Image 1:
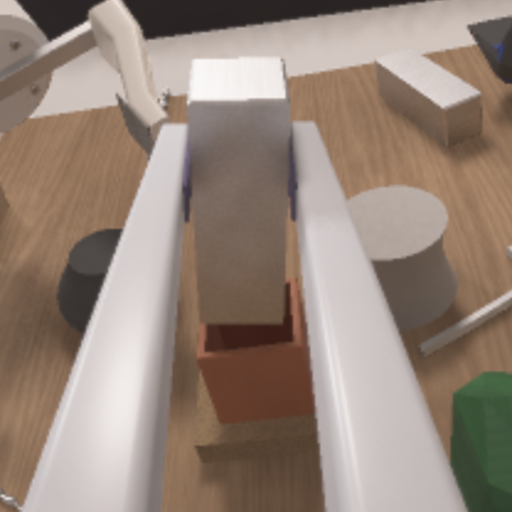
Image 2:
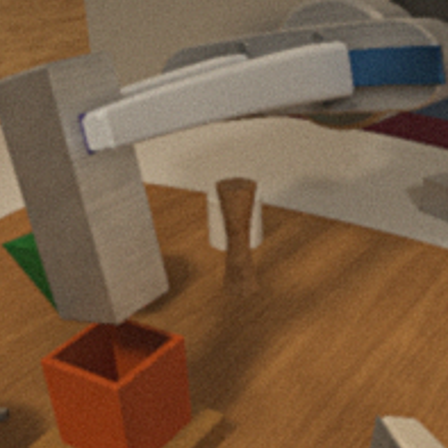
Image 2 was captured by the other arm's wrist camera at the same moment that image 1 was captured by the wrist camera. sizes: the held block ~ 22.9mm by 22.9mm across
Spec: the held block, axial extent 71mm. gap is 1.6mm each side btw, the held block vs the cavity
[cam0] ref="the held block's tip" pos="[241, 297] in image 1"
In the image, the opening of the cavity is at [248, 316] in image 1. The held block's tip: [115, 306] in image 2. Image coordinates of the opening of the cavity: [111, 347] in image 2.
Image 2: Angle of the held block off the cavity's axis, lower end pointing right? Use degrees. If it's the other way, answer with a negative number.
6.3
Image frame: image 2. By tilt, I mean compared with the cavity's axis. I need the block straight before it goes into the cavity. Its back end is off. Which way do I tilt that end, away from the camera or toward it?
Toward the camera.
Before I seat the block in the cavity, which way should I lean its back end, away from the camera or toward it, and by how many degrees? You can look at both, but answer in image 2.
Toward the camera, by 8.5 degrees.
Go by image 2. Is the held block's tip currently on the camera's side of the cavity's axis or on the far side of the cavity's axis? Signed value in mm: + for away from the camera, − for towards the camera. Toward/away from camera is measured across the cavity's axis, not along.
2.8
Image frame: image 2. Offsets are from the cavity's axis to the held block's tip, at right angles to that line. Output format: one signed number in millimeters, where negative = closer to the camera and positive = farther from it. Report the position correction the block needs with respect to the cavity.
-2.8
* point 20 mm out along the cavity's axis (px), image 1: [235, 268]
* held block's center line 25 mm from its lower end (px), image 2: [92, 225]
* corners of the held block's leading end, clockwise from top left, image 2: [66, 320], [112, 290], [165, 293], [118, 325]
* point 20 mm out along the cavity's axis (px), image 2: [101, 287]
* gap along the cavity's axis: 11.8 mm
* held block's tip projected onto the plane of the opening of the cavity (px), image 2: [120, 340]
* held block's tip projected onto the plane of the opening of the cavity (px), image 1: [248, 325]
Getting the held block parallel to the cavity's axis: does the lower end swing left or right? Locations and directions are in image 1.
right
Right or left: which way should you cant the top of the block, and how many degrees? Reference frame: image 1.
Left, 10.1 degrees
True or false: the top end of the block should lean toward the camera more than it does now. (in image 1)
False
